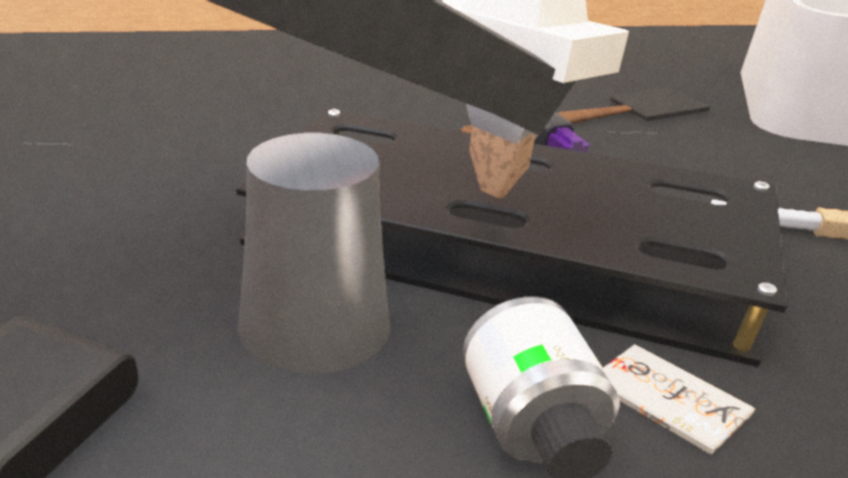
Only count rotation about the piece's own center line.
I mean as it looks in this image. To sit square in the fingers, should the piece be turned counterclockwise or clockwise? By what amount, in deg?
27° clockwise
